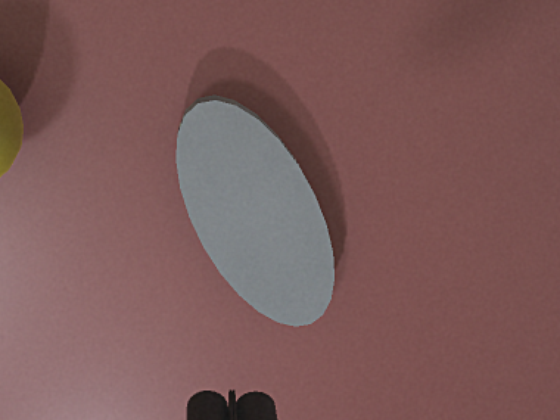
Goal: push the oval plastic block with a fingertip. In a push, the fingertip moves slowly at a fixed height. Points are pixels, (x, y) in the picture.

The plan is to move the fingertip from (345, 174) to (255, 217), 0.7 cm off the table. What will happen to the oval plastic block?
It slides along with almost no turn.
